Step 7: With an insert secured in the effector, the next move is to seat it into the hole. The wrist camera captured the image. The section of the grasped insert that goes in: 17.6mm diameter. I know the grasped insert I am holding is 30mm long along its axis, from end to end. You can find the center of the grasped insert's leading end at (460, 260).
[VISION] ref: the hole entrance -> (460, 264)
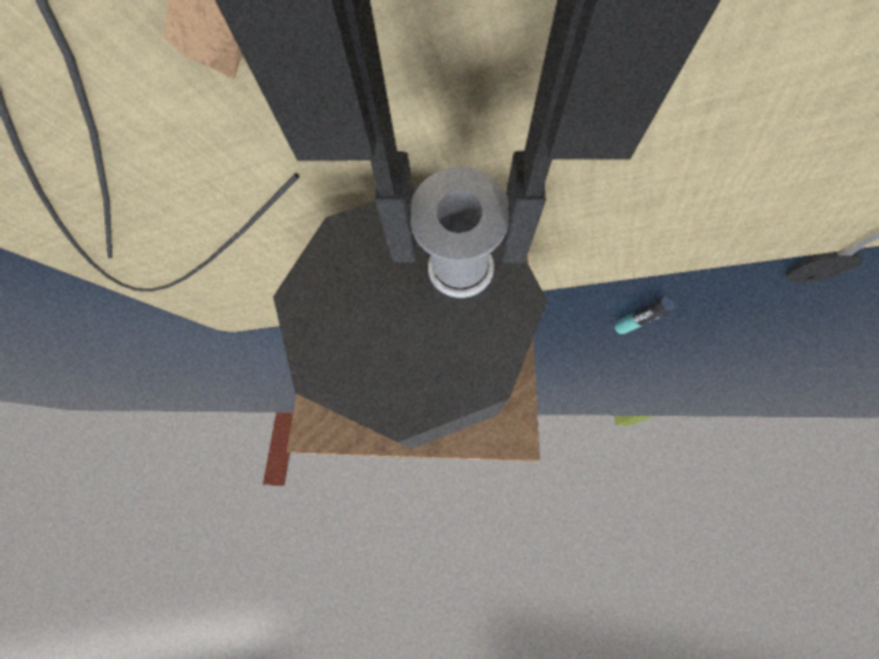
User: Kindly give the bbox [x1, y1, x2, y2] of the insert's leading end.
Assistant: [432, 235, 488, 287]
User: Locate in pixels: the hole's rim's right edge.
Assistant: (489, 265)
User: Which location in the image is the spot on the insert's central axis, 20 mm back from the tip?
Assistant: (459, 231)
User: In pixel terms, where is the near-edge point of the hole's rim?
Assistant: (460, 290)
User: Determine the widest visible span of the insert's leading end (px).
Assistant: 56
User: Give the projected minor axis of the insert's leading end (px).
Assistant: 52
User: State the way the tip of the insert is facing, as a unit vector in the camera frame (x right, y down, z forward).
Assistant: [0.06, 0.20, 0.98]
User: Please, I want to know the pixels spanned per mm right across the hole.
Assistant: 3.0
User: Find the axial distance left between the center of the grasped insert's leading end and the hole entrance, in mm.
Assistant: 7.7
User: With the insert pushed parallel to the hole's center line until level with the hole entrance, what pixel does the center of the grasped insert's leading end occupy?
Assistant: (459, 272)
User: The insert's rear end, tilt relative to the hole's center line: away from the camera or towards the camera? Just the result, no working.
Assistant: Towards
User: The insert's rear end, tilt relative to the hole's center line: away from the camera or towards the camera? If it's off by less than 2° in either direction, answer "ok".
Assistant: Towards
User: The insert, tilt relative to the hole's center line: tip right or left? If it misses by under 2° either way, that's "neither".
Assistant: neither
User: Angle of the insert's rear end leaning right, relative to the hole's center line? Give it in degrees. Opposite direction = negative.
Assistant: -1
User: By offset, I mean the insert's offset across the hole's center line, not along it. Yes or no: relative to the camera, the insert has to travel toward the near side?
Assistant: No
